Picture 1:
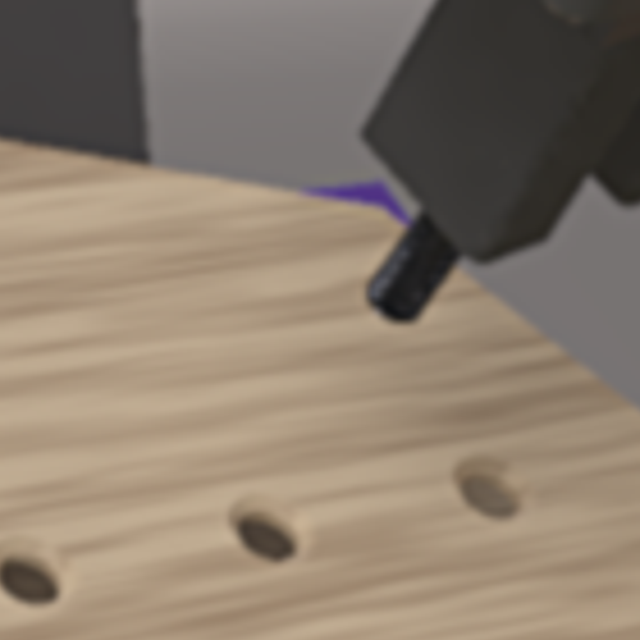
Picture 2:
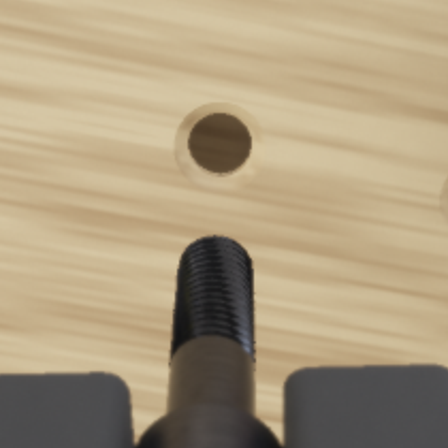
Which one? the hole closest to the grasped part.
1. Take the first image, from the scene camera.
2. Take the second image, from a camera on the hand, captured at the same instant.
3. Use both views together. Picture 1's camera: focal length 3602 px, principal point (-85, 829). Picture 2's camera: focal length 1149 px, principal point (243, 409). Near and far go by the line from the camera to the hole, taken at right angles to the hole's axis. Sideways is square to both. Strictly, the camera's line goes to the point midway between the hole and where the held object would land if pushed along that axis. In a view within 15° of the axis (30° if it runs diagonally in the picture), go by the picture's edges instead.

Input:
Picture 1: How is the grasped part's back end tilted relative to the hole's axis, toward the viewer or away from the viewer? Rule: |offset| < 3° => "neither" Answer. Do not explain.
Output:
toward
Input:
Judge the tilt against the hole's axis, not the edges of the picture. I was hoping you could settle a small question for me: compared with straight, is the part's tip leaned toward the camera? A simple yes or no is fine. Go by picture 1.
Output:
No
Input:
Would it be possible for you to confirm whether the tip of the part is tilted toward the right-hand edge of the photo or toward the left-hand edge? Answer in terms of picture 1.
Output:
It is tilted toward the left-hand edge.
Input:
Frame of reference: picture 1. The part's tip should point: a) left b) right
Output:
b
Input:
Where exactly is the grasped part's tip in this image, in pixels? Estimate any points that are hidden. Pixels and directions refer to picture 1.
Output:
(392, 302)
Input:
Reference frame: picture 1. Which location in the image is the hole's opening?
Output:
(272, 528)
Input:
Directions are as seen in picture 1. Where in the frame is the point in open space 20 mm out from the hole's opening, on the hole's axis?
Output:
(325, 424)
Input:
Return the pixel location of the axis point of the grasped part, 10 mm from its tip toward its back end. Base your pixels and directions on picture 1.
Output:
(428, 251)
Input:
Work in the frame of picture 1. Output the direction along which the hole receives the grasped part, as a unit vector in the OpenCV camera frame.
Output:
[-0.27, 0.61, 0.75]
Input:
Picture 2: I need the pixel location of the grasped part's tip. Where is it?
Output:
(215, 267)
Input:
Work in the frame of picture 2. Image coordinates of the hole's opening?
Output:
(219, 148)
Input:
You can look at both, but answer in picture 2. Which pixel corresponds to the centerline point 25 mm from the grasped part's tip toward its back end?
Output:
(211, 407)
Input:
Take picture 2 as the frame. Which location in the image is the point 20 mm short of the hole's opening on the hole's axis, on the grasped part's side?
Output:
(218, 193)
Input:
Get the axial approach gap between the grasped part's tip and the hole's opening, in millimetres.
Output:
42.7 mm
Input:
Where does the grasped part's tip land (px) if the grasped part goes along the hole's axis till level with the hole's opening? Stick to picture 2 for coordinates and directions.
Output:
(220, 153)
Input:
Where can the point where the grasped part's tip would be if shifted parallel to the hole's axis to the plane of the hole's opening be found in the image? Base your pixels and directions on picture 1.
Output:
(275, 532)
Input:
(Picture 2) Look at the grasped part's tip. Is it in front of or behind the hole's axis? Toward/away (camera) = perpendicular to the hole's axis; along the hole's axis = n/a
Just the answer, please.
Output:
behind
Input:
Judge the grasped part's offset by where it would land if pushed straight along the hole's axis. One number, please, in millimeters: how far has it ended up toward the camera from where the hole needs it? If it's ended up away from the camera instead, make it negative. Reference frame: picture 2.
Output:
-0.7 mm
